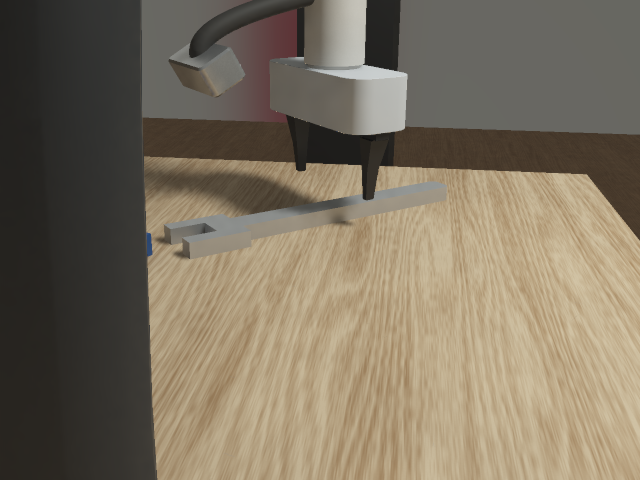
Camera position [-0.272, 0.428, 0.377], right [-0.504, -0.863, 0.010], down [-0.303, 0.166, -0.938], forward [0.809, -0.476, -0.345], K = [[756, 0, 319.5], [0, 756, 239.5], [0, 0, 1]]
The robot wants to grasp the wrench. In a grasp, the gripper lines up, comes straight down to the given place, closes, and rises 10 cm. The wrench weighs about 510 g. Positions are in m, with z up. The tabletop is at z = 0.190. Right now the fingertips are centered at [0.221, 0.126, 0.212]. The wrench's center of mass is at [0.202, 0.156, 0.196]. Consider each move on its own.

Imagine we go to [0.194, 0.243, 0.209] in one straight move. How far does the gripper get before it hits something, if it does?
All the way

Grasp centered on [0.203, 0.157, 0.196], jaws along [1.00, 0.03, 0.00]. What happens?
It's held firmly, and lifts cleanly.

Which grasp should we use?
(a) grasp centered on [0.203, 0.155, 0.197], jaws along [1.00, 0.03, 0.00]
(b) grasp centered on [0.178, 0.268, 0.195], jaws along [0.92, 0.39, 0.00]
(a)

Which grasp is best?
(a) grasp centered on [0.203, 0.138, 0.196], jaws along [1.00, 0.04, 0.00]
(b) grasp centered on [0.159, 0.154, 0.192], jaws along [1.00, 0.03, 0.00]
(a)

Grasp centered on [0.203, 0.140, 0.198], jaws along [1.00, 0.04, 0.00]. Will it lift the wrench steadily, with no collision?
Yes.

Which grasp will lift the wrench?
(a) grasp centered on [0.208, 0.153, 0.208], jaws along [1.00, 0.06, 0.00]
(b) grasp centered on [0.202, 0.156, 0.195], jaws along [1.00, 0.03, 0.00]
(b)
